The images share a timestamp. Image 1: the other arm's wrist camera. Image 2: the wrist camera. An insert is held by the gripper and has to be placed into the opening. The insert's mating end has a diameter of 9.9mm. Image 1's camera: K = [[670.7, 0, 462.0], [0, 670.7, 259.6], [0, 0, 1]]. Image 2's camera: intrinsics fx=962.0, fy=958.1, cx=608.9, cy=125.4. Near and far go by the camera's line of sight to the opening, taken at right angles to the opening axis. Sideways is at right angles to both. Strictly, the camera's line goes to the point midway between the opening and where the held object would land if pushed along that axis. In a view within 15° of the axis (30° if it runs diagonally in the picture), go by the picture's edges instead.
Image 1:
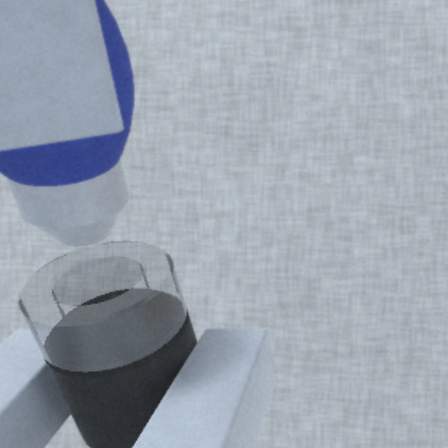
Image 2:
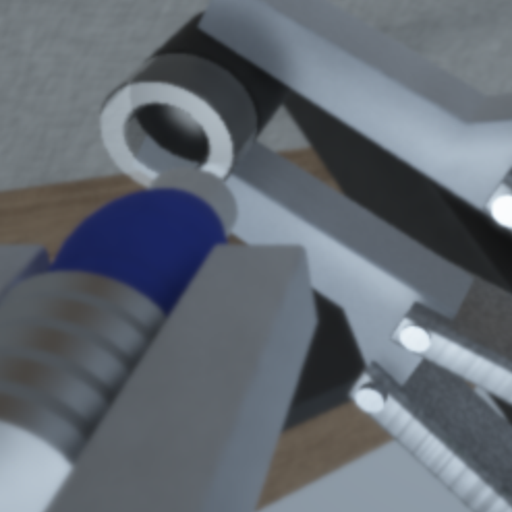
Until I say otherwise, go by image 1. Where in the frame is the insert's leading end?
[85, 232]
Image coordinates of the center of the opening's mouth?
[97, 277]
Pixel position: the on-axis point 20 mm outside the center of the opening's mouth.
[38, 124]
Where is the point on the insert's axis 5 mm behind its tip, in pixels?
[72, 190]
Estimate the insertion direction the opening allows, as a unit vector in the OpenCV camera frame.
[0.00, 0.82, 0.57]
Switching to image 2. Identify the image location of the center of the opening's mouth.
[166, 140]
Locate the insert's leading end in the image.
[205, 189]
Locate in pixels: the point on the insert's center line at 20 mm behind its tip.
[128, 293]
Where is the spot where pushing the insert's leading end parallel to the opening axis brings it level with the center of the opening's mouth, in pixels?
[243, 138]
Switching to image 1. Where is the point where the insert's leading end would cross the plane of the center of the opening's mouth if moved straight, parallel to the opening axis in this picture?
[118, 319]
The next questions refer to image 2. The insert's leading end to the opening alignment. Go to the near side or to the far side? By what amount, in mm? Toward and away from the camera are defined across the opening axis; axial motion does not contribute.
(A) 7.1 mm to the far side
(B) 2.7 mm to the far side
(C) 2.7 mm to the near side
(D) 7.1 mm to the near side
A
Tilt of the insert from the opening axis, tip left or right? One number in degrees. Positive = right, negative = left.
0
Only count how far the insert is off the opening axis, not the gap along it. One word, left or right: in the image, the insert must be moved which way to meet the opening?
left
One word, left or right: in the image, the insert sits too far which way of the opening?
right
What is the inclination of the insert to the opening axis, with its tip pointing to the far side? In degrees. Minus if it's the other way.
+5
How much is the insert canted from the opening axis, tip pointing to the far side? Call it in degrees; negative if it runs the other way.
+5
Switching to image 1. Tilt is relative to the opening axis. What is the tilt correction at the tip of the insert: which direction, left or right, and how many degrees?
Right, 3°
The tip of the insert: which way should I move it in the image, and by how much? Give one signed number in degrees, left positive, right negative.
-3°
